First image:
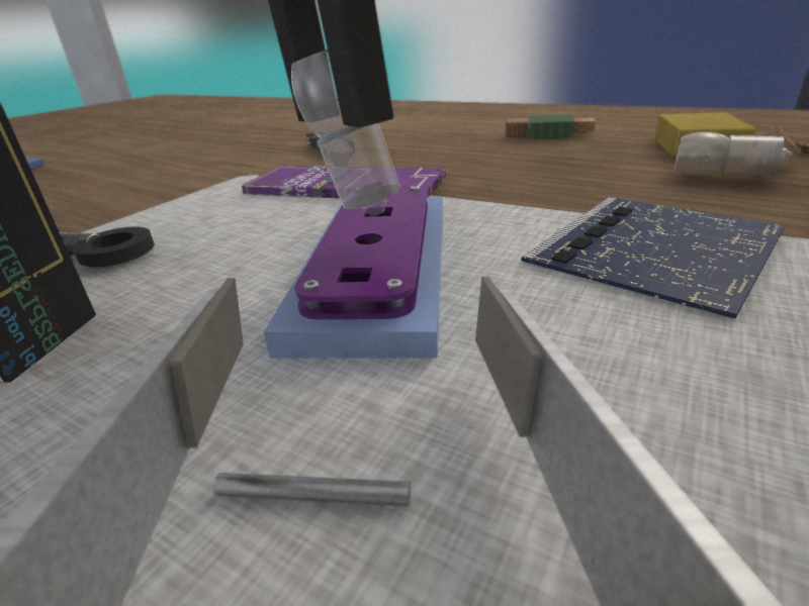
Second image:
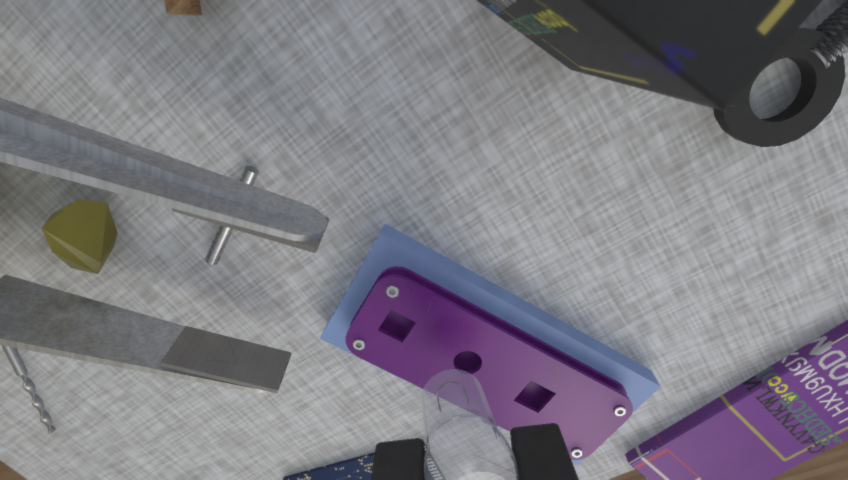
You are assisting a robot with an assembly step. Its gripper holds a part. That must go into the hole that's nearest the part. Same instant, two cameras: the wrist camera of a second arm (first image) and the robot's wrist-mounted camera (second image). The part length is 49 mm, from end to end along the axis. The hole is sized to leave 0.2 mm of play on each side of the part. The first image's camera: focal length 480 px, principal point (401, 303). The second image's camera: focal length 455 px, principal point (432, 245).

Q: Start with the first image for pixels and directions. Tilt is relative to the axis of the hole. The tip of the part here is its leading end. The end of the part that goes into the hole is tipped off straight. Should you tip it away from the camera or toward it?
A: away
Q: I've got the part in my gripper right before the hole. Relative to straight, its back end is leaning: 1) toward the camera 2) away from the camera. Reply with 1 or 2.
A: 2
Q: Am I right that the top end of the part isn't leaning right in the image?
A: Yes
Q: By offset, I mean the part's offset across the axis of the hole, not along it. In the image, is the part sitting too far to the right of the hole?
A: Yes
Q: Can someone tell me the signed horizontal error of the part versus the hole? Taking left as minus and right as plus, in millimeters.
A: +4 mm
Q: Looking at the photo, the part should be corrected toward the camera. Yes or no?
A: No
